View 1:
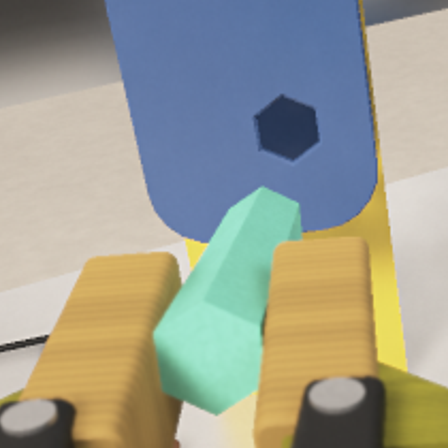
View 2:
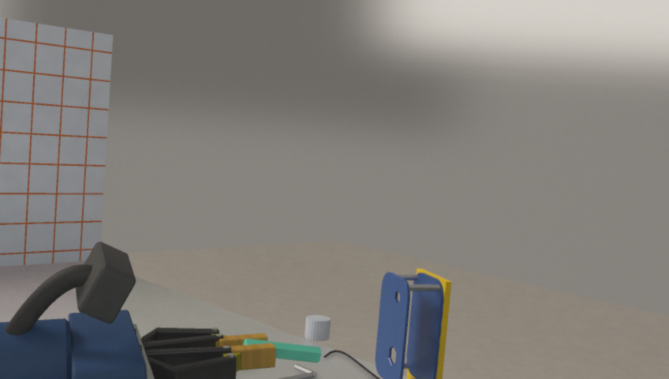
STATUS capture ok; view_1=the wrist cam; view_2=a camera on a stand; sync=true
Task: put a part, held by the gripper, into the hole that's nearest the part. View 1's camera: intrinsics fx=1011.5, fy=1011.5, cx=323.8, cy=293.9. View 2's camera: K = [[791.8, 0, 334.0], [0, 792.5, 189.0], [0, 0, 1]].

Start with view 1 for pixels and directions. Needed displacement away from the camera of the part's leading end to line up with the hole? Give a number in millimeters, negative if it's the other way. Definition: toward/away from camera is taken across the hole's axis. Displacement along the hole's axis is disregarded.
1
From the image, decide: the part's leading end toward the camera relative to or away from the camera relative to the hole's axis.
Toward
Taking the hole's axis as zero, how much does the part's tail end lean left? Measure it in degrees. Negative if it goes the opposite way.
3
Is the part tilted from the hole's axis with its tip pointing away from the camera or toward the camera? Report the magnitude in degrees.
Away, 7°
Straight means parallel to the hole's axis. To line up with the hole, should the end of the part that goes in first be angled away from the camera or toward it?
toward
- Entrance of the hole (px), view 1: (287, 130)
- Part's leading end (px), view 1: (266, 225)
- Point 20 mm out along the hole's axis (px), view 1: (282, 158)
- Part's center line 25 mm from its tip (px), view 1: (247, 270)
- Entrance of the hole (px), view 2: (392, 355)
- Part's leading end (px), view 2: (318, 355)
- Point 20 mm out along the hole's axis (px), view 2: (368, 355)
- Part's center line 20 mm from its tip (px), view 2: (293, 352)
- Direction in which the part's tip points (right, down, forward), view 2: [0.92, 0.18, 0.34]
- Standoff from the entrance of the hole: 60 mm
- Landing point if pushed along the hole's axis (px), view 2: (392, 353)
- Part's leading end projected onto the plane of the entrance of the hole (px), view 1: (286, 123)
